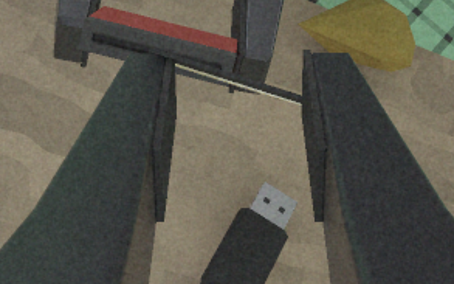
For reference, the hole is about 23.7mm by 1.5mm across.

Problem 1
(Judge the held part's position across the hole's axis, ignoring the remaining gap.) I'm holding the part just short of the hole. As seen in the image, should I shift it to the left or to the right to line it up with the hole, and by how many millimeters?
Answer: To the left, 14.4 mm
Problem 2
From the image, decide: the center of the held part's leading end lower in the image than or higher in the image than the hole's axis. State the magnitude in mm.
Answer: Lower, 3.8 mm
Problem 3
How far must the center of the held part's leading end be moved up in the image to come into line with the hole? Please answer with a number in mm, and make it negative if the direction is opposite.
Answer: 3.8
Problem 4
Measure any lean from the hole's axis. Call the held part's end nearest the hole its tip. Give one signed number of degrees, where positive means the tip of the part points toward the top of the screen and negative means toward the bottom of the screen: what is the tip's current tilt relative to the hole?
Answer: -13
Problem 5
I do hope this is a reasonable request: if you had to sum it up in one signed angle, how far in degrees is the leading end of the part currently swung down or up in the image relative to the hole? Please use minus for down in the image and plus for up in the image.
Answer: -13°
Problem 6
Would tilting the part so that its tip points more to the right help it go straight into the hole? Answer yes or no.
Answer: no
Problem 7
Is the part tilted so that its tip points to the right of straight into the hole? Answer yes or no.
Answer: yes
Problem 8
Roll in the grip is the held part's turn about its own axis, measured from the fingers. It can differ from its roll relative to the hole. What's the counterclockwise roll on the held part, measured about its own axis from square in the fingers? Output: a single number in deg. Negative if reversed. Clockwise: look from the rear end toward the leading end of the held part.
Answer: -18
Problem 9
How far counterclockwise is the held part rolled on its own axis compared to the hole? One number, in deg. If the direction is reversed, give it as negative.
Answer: -3
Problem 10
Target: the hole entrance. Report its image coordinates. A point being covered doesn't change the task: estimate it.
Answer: (156, 53)
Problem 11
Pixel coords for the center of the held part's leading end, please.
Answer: (236, 82)
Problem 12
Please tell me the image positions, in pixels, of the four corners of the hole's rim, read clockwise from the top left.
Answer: (93, 33), (222, 65), (220, 73), (91, 41)
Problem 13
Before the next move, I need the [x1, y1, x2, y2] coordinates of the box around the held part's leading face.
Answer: [170, 59, 302, 106]
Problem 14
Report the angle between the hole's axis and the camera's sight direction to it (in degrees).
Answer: 10°
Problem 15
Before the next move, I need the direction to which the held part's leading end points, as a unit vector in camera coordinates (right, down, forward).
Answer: [0.06, 0.02, 1.00]
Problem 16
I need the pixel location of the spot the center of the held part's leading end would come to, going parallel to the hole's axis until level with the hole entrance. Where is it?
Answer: (236, 74)
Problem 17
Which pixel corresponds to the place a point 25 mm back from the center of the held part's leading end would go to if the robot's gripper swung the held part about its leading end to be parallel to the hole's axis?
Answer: (233, 112)
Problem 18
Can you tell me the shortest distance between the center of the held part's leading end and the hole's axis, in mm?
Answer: 14.9 mm
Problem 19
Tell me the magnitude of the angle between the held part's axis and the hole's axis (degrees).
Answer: 13°
